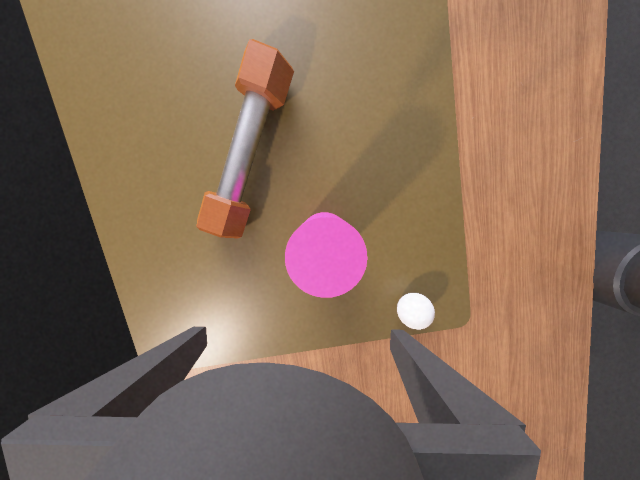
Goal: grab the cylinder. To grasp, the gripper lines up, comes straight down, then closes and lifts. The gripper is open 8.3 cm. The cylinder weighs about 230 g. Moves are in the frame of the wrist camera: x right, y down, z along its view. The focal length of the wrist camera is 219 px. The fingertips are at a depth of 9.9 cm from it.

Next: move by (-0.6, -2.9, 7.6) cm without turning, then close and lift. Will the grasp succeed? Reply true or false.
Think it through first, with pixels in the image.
Open fingertips: (247, 258) and (351, 259)
Their height above the table: 7.8 cm
Way in: a finger hits the cylinder at (363, 264).
Answer: false
